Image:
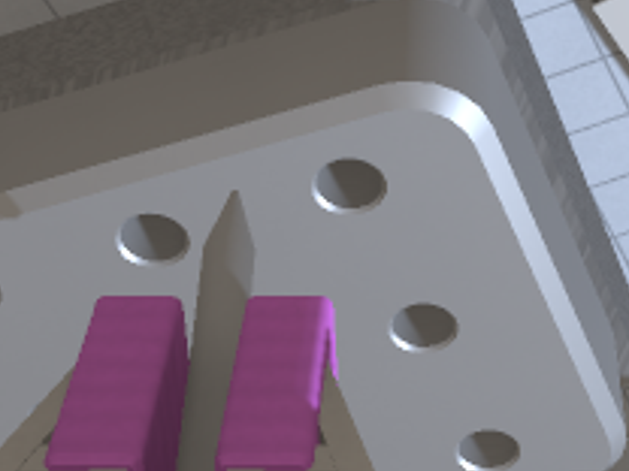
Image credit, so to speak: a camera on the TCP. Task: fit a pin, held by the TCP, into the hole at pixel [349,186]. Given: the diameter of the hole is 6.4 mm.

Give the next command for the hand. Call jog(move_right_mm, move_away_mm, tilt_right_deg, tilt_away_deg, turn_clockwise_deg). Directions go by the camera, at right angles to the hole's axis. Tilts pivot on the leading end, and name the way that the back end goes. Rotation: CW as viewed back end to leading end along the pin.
jog(10.2, 5.4, -2, -5, 0)
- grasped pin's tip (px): (235, 192)
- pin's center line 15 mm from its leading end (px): (220, 331)
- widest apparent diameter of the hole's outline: 67 px
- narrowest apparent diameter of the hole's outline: 50 px
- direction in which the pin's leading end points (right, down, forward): [-0.05, -0.62, 0.78]
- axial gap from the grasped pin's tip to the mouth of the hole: 8 mm
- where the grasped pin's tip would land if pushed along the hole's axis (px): (245, 132)
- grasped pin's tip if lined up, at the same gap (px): (344, 248)
